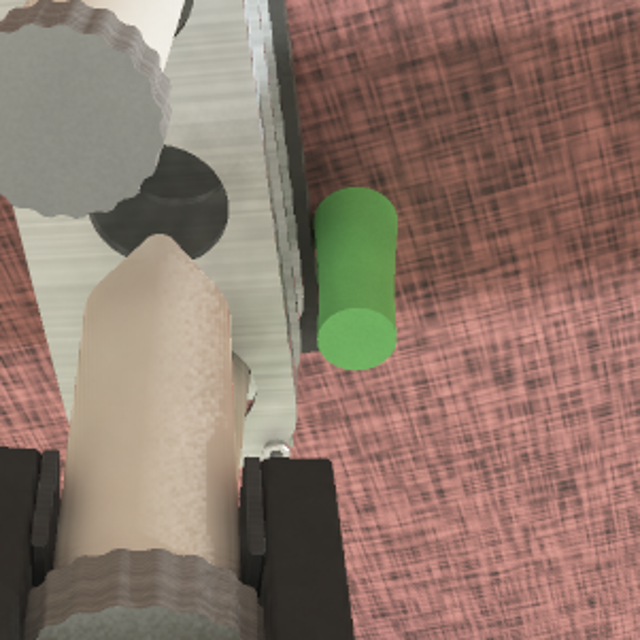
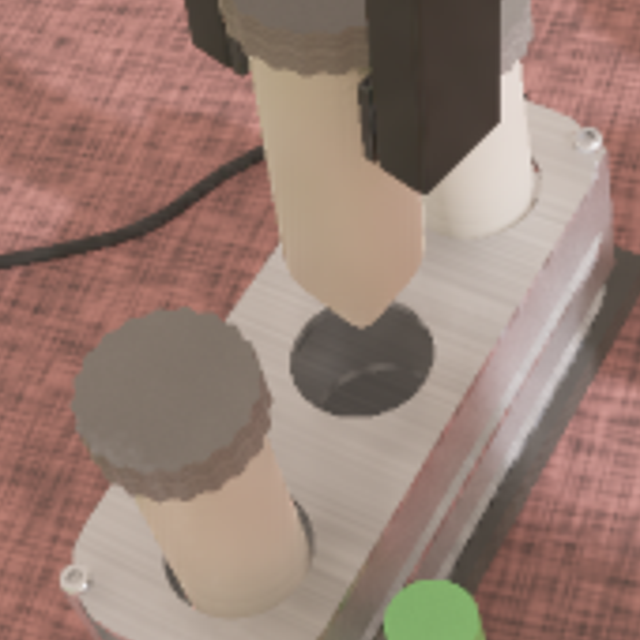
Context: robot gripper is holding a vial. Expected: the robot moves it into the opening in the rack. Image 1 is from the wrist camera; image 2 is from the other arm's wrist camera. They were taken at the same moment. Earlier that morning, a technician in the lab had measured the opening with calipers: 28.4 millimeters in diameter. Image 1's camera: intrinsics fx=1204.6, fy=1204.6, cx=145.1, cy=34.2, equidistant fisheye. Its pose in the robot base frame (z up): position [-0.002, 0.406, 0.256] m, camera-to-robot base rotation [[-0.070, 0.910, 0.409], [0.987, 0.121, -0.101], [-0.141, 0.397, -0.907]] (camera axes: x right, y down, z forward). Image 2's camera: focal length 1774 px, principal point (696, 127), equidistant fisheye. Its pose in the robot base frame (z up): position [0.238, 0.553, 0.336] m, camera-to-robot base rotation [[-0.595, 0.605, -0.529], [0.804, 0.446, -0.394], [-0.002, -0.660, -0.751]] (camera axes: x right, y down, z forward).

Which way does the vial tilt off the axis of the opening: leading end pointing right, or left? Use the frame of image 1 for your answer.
left
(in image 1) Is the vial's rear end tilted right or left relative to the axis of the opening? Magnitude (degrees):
6° right
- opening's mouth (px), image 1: (157, 206)
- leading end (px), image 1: (159, 248)
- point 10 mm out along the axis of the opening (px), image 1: (150, 234)
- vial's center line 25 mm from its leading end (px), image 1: (156, 330)
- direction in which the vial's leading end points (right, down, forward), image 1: [0.03, -0.40, 0.92]
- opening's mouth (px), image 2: (361, 356)
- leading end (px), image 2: (362, 312)
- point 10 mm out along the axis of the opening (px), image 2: (353, 326)
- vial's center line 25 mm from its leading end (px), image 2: (352, 237)
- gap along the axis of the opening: 15.7 mm
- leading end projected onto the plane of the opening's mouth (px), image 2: (374, 359)
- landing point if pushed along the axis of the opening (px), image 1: (170, 204)
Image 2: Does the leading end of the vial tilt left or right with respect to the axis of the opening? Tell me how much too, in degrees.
4° left
